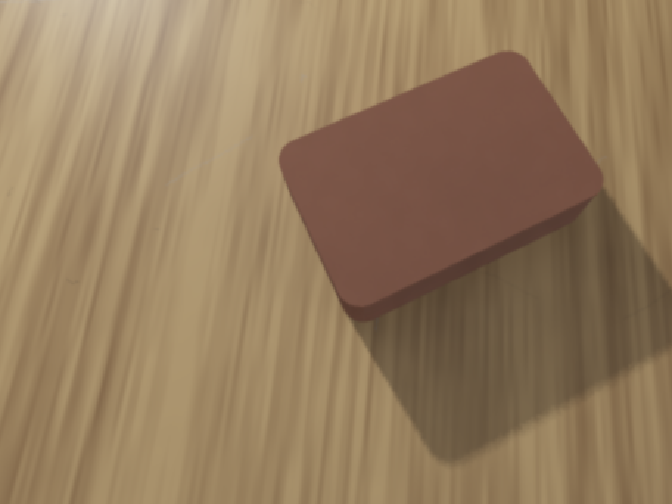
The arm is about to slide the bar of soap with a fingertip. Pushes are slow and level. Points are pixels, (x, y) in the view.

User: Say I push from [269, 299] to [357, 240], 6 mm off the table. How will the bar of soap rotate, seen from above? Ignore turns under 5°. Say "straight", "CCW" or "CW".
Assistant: straight
